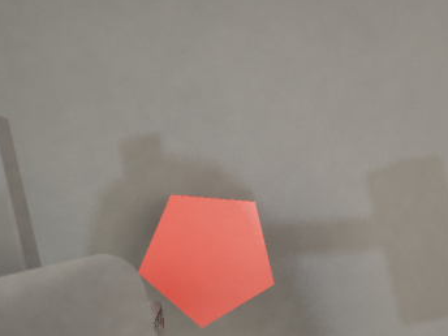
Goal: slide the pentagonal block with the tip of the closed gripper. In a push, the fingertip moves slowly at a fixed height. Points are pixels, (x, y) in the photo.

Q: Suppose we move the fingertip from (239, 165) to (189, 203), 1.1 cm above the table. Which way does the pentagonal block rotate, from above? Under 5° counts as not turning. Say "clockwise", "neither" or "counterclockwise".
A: counterclockwise
